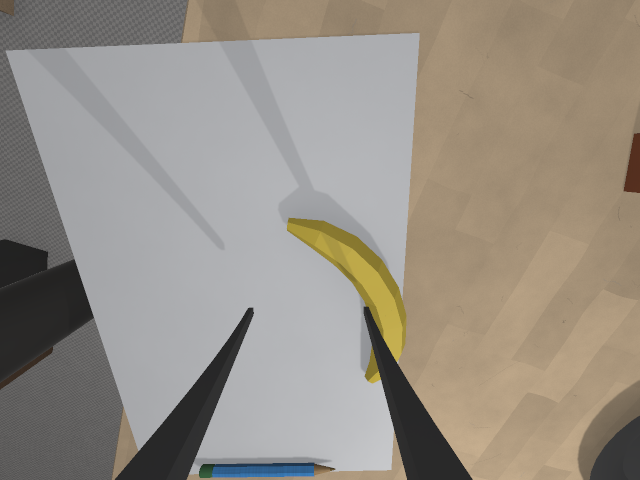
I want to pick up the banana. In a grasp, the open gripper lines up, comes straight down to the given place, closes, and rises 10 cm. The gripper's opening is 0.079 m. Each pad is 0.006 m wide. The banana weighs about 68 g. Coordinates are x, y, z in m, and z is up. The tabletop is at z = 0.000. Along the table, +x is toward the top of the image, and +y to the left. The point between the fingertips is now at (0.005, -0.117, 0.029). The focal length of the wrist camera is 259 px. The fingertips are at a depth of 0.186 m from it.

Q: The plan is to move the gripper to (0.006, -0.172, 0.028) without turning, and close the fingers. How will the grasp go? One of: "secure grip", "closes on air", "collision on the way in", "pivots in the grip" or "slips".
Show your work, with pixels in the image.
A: Open fingertips: (329, 308) and (439, 307)
Their height above the table: 0.028 m
Way in: clear.
Between the pads: nothing. They close 0.003 m short of it.
Answer: closes on air

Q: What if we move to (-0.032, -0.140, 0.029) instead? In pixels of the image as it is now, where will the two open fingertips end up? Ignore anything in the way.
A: (287, 353) and (391, 352)

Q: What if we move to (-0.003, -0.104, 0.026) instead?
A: (237, 317) and (344, 316)
